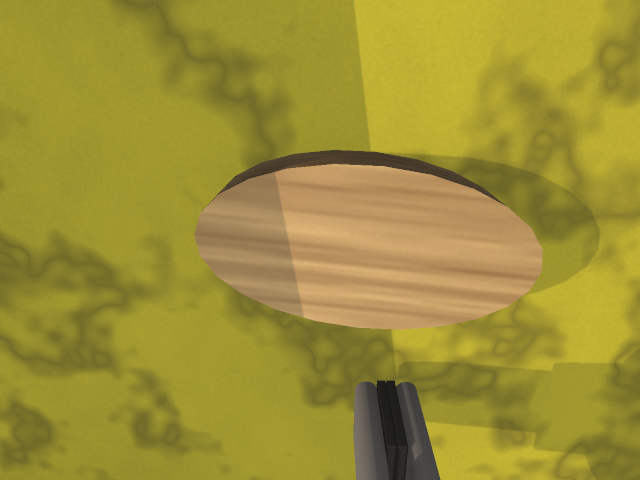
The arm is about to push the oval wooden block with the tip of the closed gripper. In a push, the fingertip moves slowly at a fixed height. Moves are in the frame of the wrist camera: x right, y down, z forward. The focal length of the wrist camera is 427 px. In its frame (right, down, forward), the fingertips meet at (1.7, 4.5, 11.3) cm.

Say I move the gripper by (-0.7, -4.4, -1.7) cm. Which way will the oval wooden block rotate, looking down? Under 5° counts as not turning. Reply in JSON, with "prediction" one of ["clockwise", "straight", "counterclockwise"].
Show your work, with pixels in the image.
The push goes from (383, 410) to (362, 245).
In the image, it goes mostly up.
The center of mass is at (366, 239).
The push's line passes through the center of mass.
Pushing up, through the center of mass, slides it with almost no turn.
Answer: {"prediction": "straight"}
